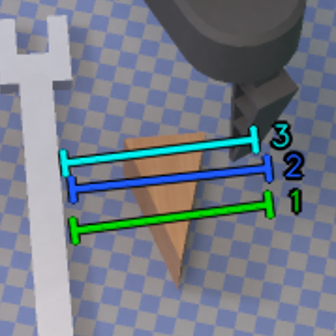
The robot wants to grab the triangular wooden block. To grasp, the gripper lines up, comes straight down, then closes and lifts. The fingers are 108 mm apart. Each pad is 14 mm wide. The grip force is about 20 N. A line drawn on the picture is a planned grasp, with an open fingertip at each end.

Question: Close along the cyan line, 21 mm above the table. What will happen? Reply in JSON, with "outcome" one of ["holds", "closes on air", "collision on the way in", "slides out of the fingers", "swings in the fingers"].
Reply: {"outcome": "holds"}
